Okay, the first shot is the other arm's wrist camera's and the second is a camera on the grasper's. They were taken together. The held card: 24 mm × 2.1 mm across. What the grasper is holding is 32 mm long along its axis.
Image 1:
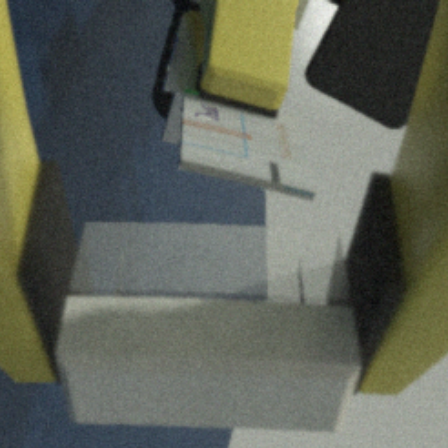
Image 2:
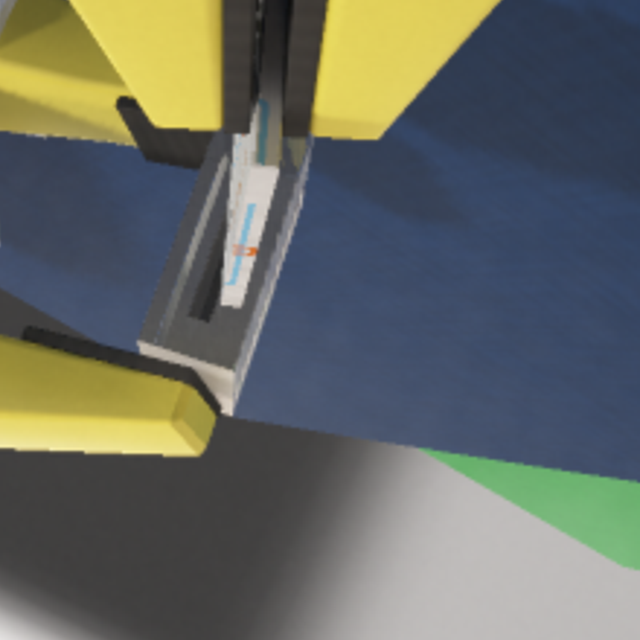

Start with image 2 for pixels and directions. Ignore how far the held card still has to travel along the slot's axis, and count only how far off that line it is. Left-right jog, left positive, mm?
1 mm
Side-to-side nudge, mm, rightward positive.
-1 mm
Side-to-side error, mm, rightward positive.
1 mm
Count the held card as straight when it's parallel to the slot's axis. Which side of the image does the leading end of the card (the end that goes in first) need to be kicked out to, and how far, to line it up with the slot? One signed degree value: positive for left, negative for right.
-3.9°
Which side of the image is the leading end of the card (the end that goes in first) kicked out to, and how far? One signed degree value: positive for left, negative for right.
3.9°
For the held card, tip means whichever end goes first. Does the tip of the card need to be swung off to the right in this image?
Yes.
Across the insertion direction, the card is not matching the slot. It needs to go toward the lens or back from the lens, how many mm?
Back from the lens, 6 mm.
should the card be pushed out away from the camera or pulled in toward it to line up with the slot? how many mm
pushed out away from the camera, 6 mm
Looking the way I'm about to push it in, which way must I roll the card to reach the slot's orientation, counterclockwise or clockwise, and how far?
Clockwise, 13.6°.
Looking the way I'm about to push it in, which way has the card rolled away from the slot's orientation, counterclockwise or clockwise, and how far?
Counterclockwise, 13.6°.
